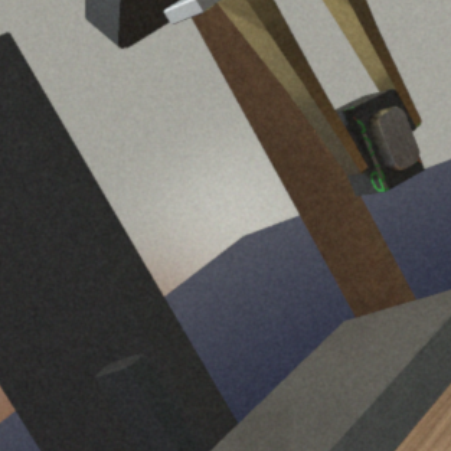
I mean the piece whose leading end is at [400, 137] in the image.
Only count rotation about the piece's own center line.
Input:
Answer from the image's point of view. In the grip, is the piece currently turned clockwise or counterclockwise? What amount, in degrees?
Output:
clockwise, 10.3°
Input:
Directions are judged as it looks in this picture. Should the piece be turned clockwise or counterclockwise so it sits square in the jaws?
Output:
counterclockwise
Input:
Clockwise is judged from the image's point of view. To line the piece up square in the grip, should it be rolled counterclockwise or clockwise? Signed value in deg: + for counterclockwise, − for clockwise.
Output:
10.3
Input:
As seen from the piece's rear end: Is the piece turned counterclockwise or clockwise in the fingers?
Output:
counterclockwise
